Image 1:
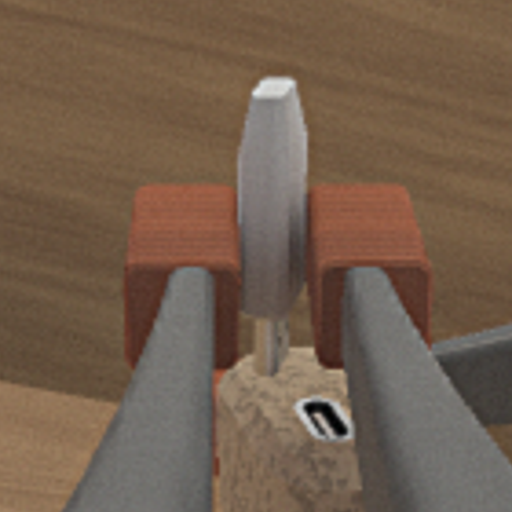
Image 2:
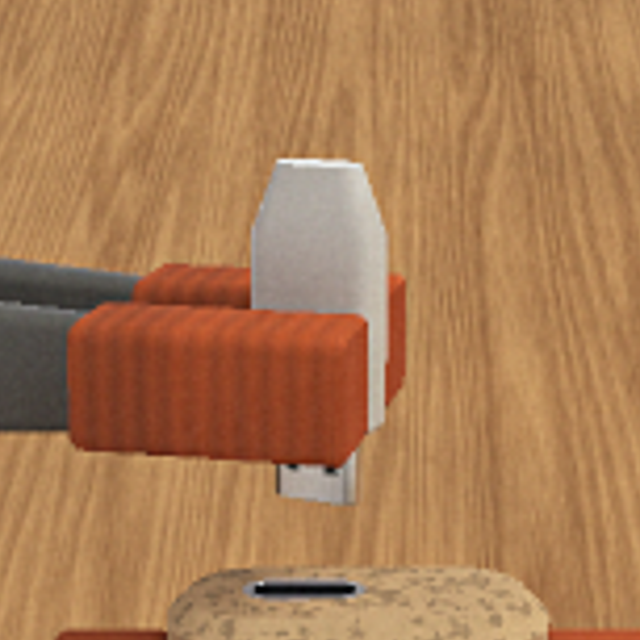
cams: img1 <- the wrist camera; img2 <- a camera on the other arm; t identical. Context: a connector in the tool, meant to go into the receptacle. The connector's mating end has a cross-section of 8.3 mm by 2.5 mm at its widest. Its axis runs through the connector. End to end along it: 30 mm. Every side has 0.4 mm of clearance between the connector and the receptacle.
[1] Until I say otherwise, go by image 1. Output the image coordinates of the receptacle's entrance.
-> [325, 419]
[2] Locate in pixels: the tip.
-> [272, 362]
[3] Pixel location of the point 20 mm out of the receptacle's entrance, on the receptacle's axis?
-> [327, 241]
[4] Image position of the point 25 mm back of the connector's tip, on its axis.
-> [273, 134]
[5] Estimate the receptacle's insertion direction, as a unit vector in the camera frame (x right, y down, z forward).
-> [0.00, 0.97, 0.26]
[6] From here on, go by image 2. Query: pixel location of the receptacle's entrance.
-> [304, 589]
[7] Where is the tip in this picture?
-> [317, 499]
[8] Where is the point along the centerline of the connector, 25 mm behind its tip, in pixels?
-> [319, 220]
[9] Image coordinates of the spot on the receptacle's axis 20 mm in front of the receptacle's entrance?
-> [305, 367]
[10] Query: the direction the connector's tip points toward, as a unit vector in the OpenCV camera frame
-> [0.00, 0.96, 0.29]
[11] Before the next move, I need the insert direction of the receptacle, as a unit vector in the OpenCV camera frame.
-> [0.00, 0.96, 0.29]
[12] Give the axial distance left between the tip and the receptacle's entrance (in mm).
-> 7 mm
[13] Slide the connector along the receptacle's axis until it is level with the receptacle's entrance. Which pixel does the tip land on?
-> [317, 568]
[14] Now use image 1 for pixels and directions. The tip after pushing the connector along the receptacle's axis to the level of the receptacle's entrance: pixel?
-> [271, 419]
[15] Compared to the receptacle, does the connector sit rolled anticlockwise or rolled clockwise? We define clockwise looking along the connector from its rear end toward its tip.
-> Clockwise
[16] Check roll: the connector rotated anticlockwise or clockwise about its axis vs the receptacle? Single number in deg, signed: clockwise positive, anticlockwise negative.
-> +28
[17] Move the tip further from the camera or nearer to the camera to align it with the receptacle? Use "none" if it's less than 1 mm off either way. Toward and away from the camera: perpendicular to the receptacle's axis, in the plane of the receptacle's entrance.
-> none
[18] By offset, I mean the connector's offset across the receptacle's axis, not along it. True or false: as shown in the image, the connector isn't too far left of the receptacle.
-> False
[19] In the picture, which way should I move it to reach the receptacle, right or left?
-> right
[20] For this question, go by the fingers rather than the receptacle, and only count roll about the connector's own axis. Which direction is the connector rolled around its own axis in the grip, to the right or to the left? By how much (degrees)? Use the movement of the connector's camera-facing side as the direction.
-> Left, 14 deg
